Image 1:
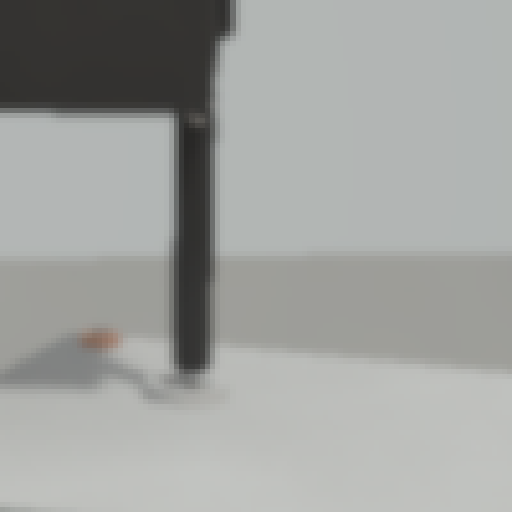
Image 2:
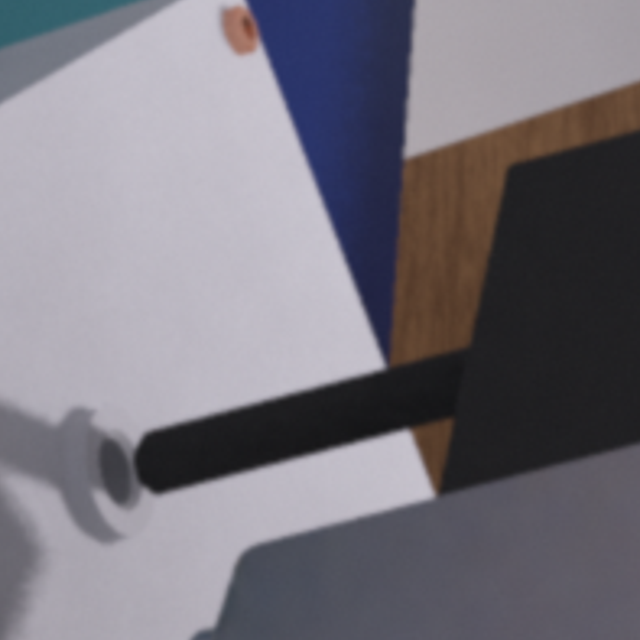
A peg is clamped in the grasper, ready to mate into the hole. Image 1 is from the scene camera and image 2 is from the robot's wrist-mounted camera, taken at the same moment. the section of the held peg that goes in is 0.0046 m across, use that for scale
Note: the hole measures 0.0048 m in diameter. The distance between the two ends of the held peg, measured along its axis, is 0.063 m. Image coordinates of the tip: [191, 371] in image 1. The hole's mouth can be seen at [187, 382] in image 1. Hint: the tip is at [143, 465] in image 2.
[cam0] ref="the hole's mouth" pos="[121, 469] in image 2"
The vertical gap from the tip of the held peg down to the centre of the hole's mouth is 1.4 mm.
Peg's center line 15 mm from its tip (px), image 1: [193, 240]
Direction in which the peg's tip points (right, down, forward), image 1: [0.01, 0.98, 0.22]
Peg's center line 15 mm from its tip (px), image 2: [340, 413]
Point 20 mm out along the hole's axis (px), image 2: [379, 386]
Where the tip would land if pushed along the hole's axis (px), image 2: [125, 471]
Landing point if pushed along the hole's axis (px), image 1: [191, 383]

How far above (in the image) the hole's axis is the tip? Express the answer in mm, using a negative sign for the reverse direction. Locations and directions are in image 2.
-0.2

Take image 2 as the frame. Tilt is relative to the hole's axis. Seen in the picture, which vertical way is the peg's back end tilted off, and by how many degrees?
Down, 3°

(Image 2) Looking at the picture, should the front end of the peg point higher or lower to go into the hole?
lower

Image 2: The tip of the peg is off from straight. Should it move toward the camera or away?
away

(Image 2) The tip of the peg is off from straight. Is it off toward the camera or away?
toward

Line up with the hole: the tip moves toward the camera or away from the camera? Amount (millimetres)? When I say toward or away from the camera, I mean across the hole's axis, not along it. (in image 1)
0.5 mm away

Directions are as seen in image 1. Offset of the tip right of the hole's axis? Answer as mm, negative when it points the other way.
0.4
